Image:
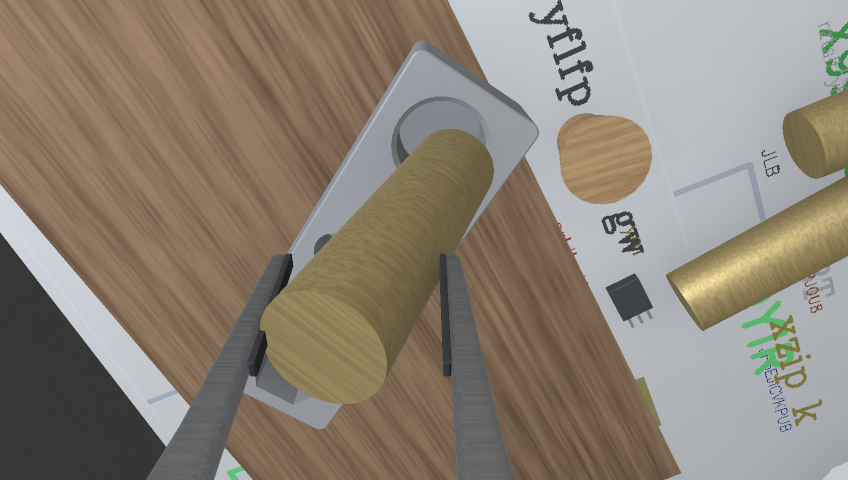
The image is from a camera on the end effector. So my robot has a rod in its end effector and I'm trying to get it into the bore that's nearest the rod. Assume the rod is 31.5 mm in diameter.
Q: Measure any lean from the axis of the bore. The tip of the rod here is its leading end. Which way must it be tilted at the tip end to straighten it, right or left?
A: left

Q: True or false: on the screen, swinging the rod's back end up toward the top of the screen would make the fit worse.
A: False

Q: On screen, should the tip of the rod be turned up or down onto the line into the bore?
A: down

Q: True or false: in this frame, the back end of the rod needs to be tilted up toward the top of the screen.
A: True

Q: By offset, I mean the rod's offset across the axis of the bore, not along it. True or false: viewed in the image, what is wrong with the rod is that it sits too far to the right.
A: True

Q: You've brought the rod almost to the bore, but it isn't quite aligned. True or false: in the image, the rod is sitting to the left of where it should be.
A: False

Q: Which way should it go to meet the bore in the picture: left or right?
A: Left

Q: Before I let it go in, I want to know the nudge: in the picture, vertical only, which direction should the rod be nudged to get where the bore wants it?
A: Up

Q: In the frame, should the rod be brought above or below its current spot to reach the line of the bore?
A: Above

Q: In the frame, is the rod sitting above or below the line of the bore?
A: Below
